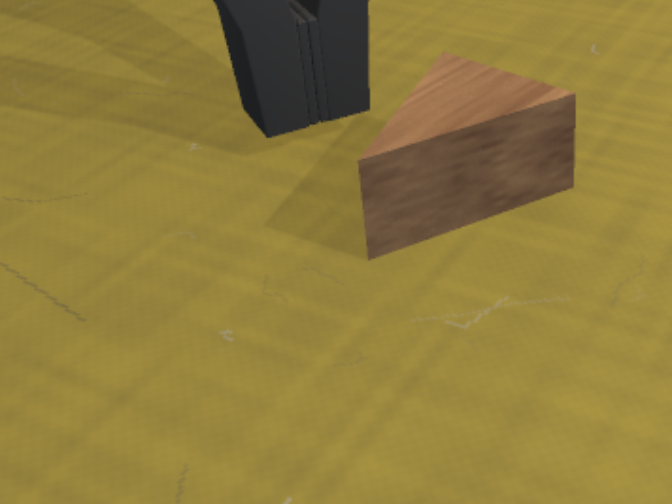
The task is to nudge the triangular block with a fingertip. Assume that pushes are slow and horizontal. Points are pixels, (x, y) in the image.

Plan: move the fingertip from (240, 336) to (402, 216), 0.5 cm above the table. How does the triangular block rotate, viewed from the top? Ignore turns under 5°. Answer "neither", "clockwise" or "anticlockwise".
neither
